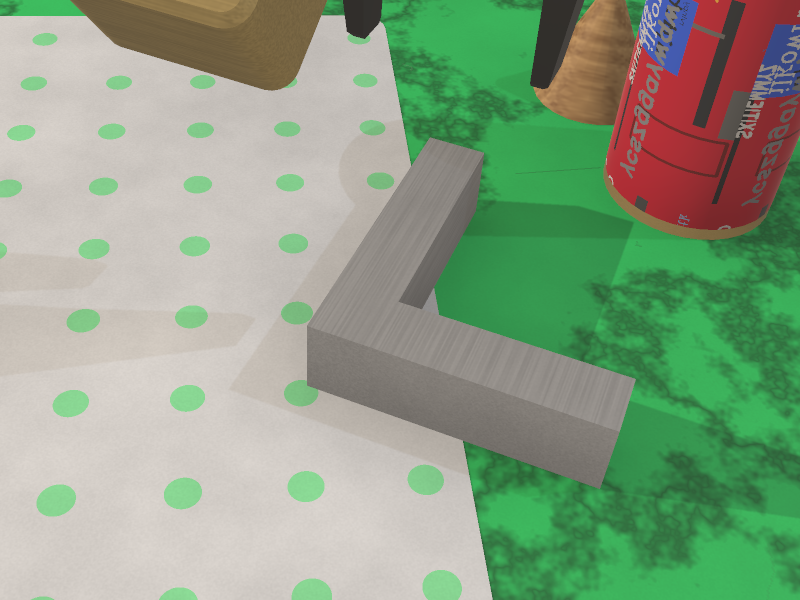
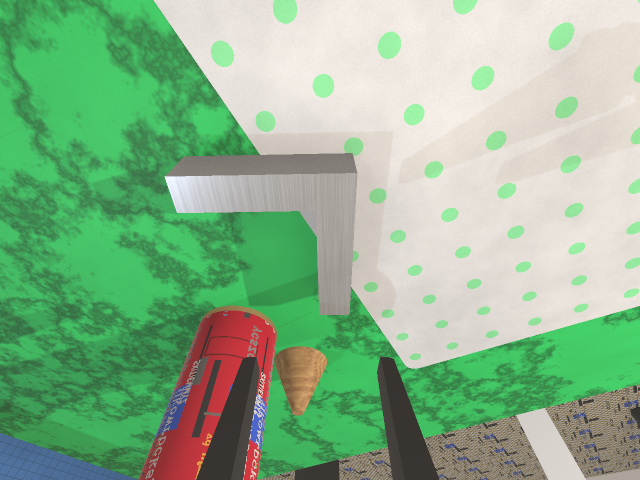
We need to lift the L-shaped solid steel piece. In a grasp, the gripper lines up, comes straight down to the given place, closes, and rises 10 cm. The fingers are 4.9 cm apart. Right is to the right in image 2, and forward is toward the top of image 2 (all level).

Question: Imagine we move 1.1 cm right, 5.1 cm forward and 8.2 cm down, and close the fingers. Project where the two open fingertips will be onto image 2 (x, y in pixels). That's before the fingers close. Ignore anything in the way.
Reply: [293, 165] and [386, 166]

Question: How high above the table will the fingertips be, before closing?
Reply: 1.5 cm

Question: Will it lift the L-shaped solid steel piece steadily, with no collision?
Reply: No

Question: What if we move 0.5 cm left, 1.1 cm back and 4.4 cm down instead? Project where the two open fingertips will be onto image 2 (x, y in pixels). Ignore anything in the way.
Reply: [265, 301] and [354, 302]

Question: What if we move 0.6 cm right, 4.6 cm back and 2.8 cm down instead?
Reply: [286, 364] and [371, 365]

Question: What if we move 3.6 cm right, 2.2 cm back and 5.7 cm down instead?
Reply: [337, 297] and [418, 297]
